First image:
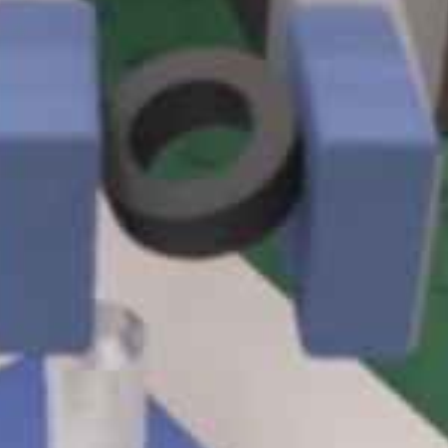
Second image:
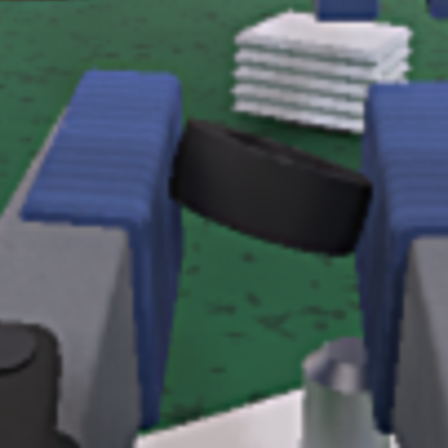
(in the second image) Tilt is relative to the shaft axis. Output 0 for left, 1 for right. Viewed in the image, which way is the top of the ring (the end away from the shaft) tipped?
1

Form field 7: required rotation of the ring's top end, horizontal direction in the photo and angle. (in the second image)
Left, 15°

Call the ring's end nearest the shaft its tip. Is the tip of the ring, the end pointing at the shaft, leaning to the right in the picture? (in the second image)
No

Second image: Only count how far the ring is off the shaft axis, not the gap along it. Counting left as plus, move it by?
-9.7 mm

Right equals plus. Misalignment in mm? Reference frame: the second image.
-9.7 mm

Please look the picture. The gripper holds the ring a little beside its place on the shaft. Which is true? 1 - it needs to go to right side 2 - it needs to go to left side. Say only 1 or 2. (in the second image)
1

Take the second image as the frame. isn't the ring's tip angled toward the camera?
yes

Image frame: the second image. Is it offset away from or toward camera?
Toward

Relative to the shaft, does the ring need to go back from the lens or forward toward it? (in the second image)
Back from the lens, 3.1 mm.
